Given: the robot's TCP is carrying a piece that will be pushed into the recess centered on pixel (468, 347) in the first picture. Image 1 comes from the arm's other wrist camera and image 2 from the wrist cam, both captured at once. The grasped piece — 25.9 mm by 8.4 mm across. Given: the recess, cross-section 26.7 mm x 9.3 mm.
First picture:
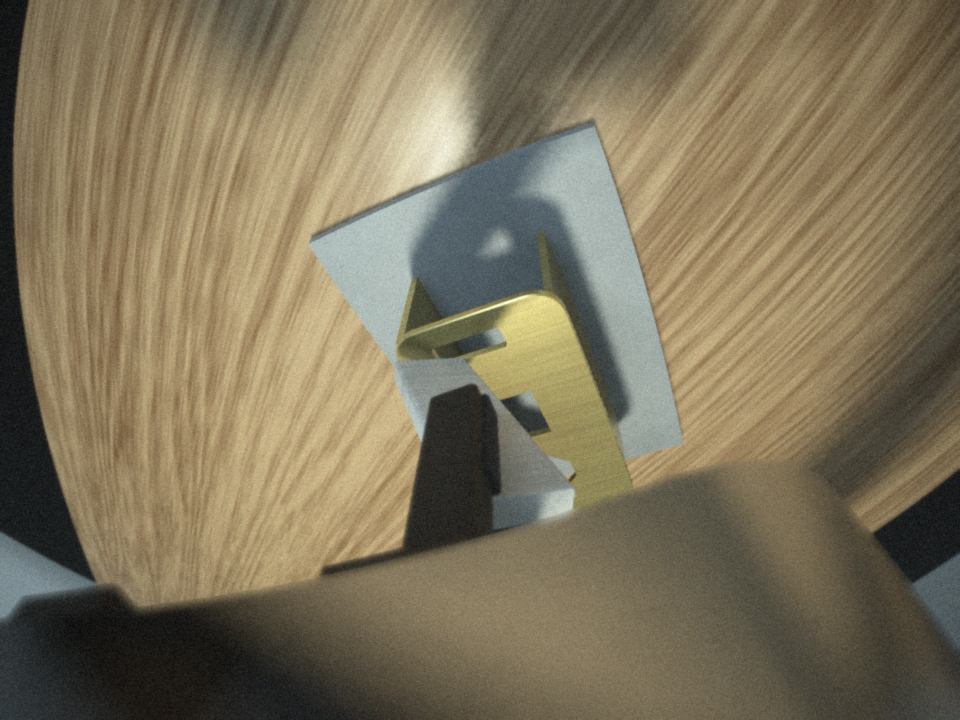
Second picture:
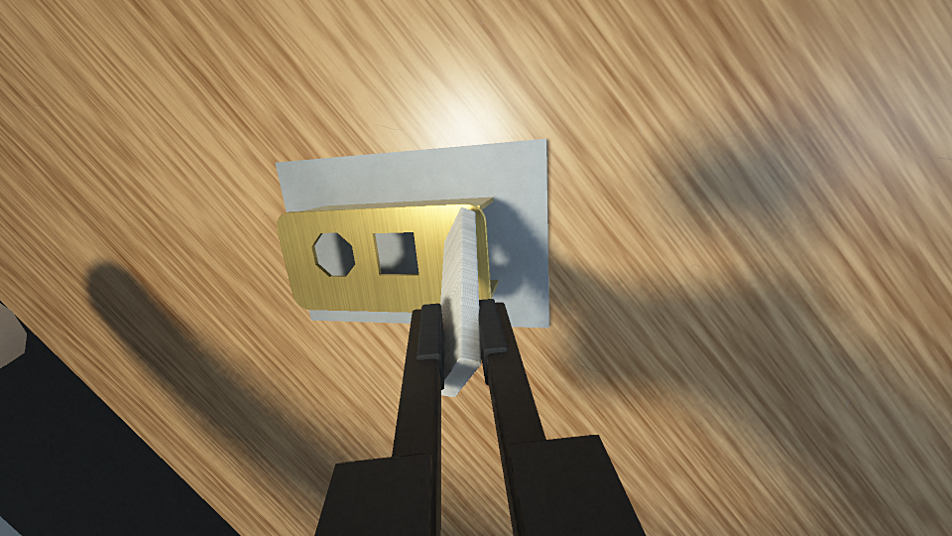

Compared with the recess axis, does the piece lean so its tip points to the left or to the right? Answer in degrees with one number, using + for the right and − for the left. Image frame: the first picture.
-16

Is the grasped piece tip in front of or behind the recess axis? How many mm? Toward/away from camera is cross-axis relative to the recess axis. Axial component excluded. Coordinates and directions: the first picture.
Behind, 8 mm

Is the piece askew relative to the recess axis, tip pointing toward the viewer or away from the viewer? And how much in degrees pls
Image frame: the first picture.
Away, 24°

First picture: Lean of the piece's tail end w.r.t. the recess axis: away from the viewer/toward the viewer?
Toward

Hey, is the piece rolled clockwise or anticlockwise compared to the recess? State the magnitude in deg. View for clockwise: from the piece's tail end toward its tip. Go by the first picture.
Clockwise, 30°

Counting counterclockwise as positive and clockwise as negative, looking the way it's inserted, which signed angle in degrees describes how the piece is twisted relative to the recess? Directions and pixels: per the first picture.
-30°

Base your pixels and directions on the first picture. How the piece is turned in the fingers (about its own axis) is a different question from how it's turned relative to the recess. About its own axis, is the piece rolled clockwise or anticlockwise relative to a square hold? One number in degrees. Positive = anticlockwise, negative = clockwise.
-24
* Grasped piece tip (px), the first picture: (429, 369)
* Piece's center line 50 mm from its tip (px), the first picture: (468, 431)
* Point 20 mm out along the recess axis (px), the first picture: (466, 386)
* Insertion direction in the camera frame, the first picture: [0.03, -0.66, 0.75]
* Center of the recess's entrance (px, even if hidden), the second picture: (464, 253)
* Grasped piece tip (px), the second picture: (459, 227)
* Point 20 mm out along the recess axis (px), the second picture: (454, 263)
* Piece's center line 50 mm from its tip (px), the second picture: (458, 297)
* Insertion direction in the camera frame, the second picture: [0.22, -0.30, 0.93]
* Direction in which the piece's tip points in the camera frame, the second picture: [-0.03, -0.68, 0.73]
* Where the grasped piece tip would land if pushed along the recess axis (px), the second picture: (461, 226)
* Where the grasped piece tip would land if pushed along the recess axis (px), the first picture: (431, 360)
